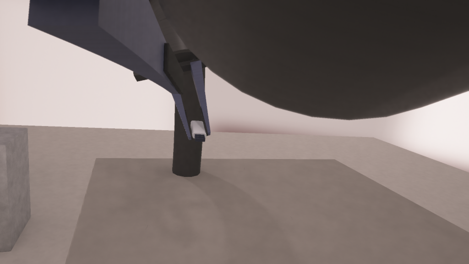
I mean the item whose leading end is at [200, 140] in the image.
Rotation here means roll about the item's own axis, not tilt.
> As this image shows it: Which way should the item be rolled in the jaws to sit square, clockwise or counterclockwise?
Counterclockwise
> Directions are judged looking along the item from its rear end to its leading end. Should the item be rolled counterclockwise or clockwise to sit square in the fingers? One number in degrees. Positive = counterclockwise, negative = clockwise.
-17
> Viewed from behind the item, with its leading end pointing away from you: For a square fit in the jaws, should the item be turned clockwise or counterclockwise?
Clockwise
